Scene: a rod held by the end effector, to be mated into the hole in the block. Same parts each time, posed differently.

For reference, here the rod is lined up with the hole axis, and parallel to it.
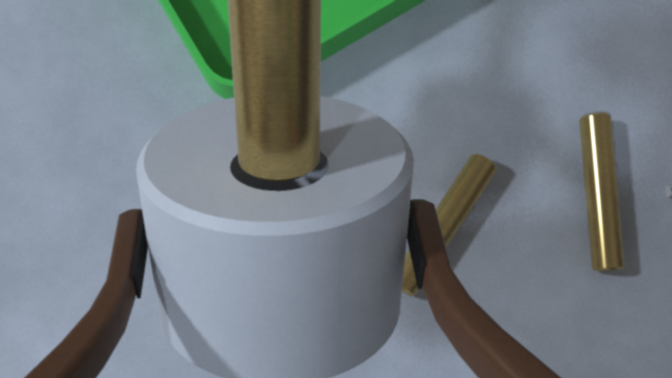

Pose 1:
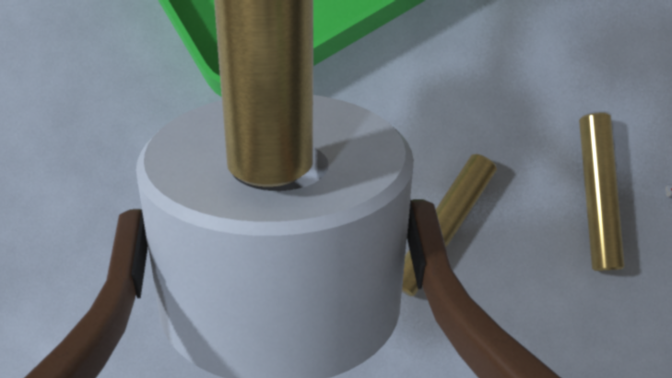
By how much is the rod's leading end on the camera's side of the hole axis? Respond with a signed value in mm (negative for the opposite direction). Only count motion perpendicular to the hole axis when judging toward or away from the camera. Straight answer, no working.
+6.0
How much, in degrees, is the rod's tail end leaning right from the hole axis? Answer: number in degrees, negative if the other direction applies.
0

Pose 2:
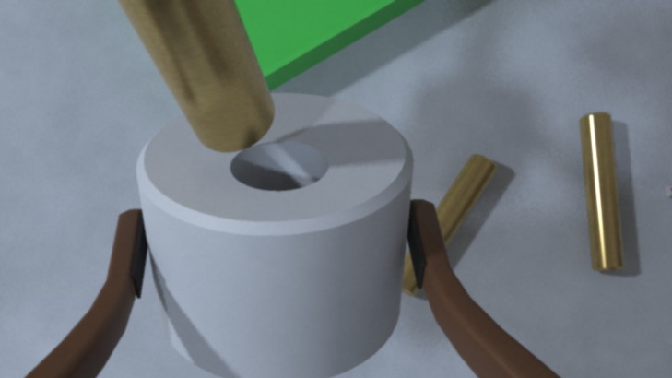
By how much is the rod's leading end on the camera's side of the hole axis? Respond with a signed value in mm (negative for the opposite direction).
-0.6
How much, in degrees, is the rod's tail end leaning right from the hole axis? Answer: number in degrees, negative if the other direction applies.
-12

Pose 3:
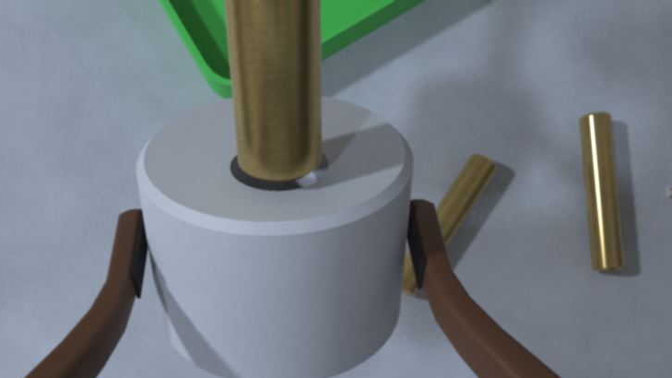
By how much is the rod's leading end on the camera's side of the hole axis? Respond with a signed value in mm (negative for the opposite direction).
+3.3
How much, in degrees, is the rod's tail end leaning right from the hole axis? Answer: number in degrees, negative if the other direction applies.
-1

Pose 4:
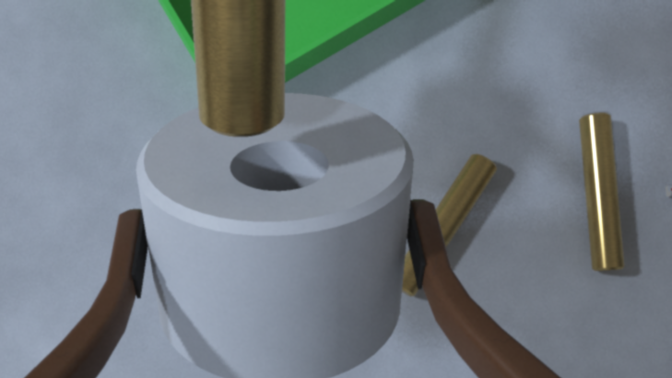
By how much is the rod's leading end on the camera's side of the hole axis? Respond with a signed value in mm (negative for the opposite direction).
+1.1
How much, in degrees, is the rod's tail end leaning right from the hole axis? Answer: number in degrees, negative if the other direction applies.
+2

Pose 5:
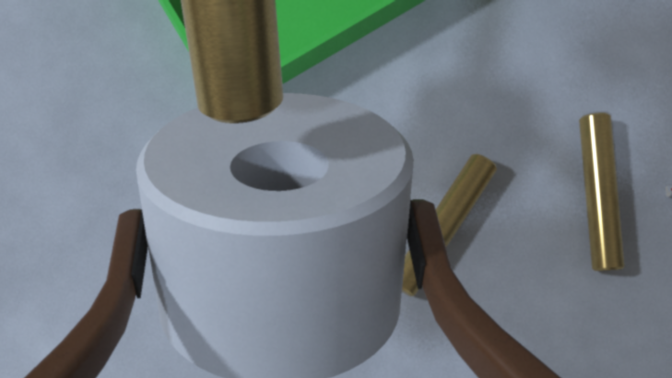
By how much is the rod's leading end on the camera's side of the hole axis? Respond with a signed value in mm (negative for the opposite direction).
+0.3
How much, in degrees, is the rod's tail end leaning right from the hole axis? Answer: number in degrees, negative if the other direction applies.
-3

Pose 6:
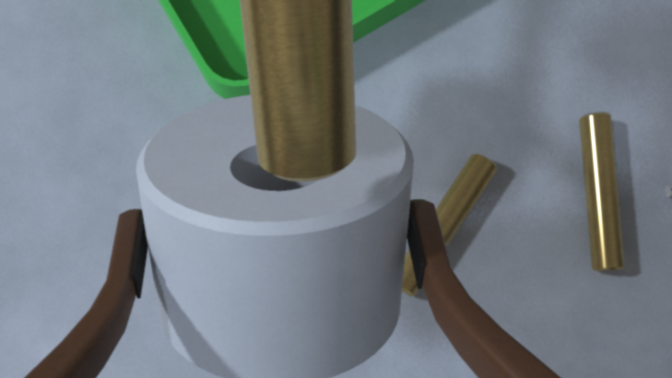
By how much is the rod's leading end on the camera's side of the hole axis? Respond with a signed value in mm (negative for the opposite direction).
+18.2
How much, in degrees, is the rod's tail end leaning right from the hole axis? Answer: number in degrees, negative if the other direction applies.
-3

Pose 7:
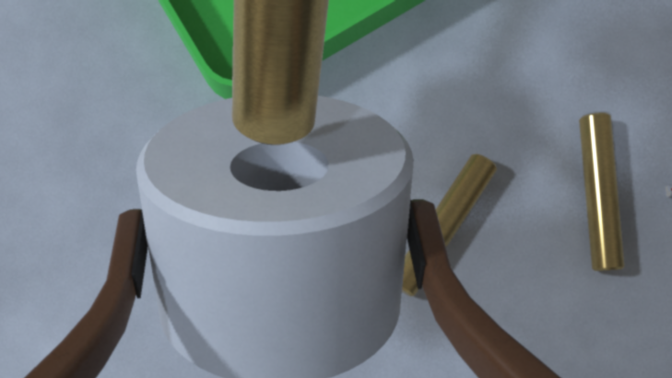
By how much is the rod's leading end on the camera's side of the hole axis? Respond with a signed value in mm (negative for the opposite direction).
-2.0
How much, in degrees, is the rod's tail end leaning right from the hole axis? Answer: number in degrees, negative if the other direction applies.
+5
